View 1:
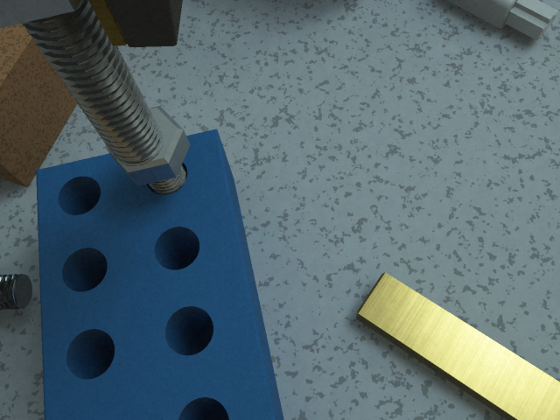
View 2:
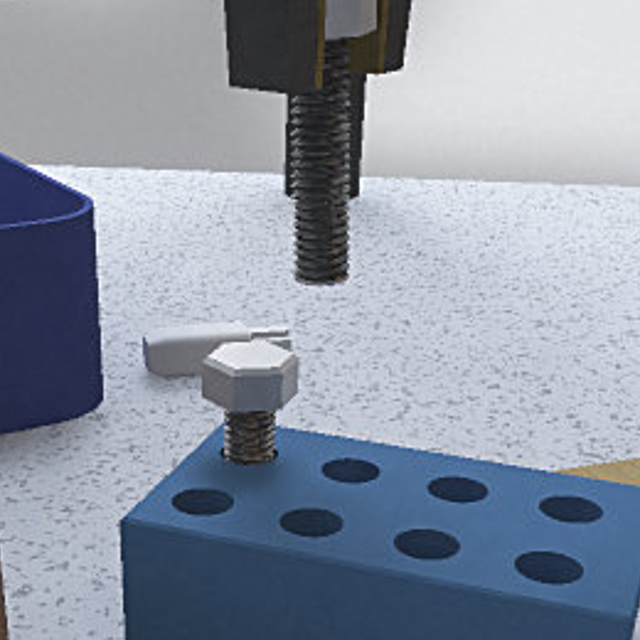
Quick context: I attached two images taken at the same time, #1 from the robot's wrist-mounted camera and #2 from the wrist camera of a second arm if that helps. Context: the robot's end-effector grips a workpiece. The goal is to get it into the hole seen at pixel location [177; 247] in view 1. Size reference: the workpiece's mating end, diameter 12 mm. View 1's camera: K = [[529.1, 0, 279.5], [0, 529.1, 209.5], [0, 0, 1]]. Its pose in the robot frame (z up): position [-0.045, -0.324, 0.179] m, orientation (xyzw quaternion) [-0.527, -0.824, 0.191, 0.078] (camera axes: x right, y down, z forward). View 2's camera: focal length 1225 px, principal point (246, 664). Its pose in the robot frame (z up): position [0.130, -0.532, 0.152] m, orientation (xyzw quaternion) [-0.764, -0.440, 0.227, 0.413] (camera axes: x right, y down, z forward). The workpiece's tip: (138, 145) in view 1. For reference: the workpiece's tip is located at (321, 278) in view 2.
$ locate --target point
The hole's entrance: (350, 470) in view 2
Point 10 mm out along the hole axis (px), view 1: (167, 235)
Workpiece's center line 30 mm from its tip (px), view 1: (82, 51)
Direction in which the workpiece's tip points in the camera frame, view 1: [0.09, 0.44, 0.89]
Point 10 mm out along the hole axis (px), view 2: (353, 428)
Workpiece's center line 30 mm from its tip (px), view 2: (320, 123)
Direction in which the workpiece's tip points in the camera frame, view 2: [0.04, 0.84, 0.55]
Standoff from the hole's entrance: 41 mm
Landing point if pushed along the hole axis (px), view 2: (312, 458)
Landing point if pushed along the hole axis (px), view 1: (181, 214)
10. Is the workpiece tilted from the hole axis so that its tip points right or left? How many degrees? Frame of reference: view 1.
Right, 1°
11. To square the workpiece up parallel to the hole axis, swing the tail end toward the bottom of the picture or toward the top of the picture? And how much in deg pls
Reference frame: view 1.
Down, 3°
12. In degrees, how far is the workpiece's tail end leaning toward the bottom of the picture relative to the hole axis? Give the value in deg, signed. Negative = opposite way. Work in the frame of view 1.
-3
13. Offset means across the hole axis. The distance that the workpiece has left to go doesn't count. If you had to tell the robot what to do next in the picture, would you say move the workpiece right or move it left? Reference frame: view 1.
I'd say move it left.
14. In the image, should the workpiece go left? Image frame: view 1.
Yes
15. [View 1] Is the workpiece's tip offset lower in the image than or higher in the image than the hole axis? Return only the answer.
Higher
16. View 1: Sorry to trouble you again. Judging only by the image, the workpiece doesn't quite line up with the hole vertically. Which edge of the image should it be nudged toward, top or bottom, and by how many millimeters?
Bottom, 10 mm
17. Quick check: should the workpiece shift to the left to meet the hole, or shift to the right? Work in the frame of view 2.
It should shift to the right.
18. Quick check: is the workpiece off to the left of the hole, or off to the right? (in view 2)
It's off to the left.
